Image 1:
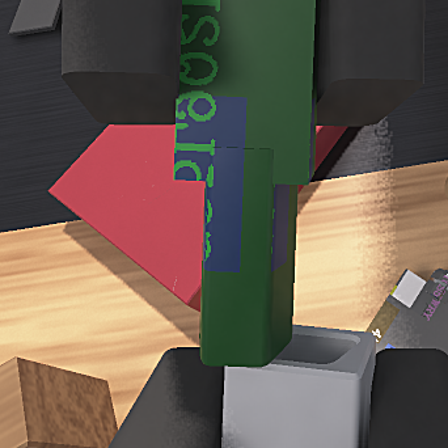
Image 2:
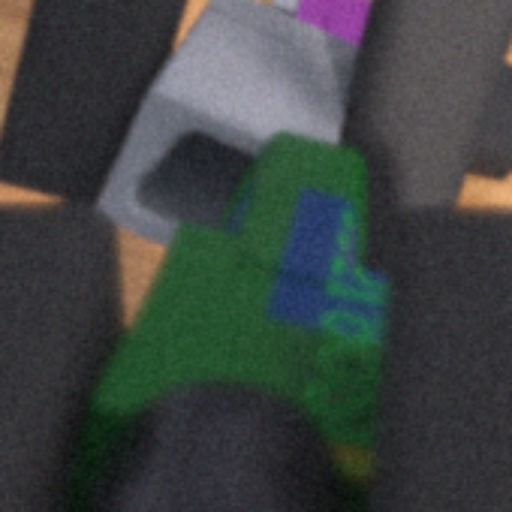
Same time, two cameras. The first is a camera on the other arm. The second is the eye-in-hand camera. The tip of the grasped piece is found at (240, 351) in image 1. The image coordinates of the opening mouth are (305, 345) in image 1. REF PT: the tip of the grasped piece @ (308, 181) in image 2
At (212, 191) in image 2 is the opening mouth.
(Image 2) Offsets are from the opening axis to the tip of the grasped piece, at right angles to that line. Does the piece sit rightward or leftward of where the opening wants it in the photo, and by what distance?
Rightward, 5.4 mm
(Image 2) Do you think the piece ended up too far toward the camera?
Yes
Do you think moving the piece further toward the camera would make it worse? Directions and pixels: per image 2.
Yes
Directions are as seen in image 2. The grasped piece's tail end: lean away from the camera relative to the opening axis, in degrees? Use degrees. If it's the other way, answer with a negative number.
-2
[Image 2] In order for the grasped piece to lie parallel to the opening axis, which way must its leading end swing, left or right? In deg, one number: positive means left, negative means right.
0
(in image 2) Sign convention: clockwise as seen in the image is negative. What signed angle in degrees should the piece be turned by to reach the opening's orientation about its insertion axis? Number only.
-9
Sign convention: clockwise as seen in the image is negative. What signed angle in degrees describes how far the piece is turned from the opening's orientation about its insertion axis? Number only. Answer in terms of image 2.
9
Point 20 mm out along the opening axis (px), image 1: (314, 133)
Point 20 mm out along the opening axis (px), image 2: (139, 360)
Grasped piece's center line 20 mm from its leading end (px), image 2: (265, 335)
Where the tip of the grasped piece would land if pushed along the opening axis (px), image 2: (308, 179)
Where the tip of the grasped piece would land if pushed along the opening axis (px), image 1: (240, 354)
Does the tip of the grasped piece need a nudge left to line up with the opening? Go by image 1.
No
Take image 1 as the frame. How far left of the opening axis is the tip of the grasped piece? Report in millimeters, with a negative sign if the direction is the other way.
5.8
